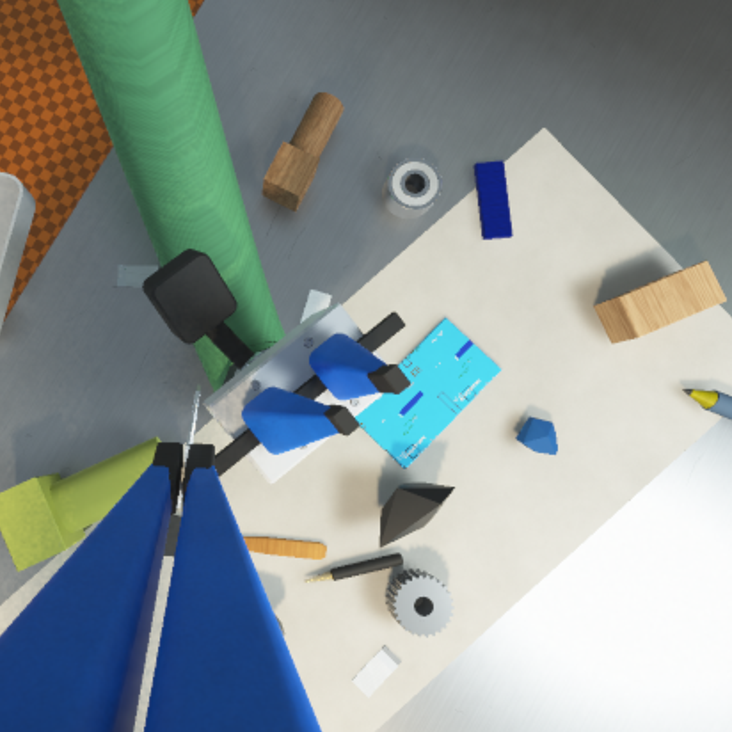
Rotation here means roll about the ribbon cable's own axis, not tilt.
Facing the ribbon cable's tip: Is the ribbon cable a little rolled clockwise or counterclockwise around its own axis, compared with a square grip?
counterclockwise
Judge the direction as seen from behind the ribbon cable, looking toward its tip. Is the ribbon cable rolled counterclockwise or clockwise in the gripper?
clockwise
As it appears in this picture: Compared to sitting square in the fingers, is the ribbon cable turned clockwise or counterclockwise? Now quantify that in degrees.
clockwise, 7°
